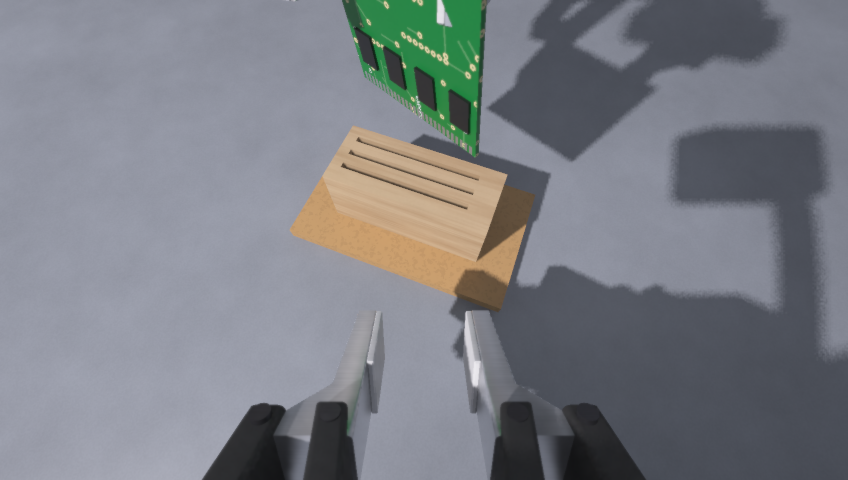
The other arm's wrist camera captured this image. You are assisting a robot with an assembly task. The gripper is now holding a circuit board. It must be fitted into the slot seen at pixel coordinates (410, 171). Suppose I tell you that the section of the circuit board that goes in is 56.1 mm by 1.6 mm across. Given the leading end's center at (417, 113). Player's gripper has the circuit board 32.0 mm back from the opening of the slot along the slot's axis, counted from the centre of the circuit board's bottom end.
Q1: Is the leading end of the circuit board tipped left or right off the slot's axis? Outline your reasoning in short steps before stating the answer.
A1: Leading end at (417, 113)
30 mm back along its center line: (404, 33)
If it were straight, that would be at (416, 32)
The difference has a component of 12.4 px left
At about 3.64 px/mm, that's 12.4 / 3.64 = 3.4 mm
Its top leans asin(3.4 / 30) = 7° that way, so its leading end points right
=> right
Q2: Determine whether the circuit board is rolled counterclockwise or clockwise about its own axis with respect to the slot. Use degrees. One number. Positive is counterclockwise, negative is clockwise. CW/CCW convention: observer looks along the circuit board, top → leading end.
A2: -25
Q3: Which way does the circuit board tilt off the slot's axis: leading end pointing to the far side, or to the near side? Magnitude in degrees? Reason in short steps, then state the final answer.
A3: Leading end at (417, 113)
30 mm back along its center line: (404, 33)
If it were straight, that would be at (416, 32)
The difference has a component of 0.4 px to the far side
At about 2.43 px/mm, that's 0.4 / 2.43 = 0.2 mm
Its top leans asin(0.2 / 30) = 0° that way
=> 0°
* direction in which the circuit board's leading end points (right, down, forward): [0.10, 0.42, 0.90]
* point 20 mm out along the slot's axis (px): (409, 140)
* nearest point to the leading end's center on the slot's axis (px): (408, 117)
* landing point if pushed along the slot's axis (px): (417, 168)
